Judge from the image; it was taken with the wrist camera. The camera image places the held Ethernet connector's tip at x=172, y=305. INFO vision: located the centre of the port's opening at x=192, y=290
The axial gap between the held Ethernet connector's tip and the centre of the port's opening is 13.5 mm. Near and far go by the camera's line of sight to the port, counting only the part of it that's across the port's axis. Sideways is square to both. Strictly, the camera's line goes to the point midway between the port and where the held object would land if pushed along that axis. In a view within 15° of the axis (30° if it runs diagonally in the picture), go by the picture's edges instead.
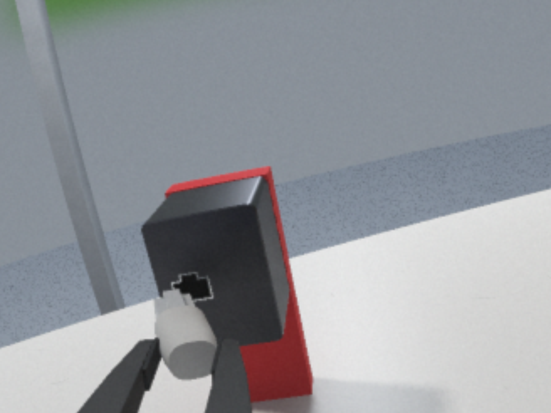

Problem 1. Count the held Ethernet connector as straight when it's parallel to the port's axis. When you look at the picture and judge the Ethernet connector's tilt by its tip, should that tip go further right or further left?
The tip should go further right.

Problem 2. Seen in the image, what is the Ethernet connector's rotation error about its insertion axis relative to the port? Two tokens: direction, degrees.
clockwise 10

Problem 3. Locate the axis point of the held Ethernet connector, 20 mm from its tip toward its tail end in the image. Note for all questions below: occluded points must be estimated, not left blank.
x=182, y=333

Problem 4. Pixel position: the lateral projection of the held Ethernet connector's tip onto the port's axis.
x=184, y=307

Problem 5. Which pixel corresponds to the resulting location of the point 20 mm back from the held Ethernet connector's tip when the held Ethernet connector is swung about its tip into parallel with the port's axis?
x=157, y=334

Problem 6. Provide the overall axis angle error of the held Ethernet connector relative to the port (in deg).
21
